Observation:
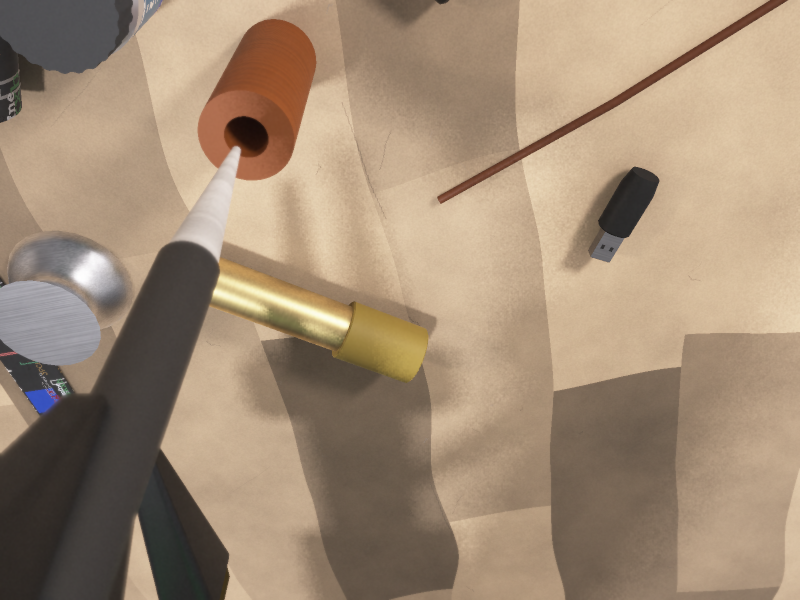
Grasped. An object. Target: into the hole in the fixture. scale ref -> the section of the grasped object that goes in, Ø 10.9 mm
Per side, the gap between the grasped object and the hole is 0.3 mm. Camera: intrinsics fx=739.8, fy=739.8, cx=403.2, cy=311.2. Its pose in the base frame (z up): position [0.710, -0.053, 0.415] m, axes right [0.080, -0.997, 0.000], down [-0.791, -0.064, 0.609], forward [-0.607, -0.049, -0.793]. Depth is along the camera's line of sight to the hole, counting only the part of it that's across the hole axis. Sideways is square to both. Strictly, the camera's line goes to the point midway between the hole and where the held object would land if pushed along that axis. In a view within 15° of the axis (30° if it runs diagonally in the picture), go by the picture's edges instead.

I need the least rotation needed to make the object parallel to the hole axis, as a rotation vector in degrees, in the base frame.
[0, 0, 0]
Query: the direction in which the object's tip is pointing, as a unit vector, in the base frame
[0.00, 0.00, -1.00]
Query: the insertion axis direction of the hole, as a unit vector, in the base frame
[0.00, 0.00, -1.00]
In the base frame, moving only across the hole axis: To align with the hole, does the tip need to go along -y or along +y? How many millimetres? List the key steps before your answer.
Move right ≈ 1.1 mm, along [-0.38, -0.92, 0.00]
Move to the far side ≈ -0.5 mm, along [-0.92, 0.38, 0.00]
y: 1.1 × -0.92 + -0.5 × 0.38 = -1.2 mm
Answer: 1.2 mm -y
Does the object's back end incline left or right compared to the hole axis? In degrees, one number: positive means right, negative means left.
0
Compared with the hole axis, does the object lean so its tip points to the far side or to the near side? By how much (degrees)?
0 deg
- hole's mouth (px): (246, 137)
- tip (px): (236, 150)
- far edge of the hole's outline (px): (238, 155)
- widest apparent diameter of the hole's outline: 46 px
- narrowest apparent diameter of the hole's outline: 40 px
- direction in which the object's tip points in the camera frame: [0.00, -0.61, 0.79]
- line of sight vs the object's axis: 28 deg
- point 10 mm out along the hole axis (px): (239, 154)
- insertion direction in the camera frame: [0.00, -0.61, 0.79]
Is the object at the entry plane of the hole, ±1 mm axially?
no
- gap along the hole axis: 7.8 mm
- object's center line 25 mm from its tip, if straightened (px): (216, 198)
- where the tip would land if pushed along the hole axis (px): (241, 137)
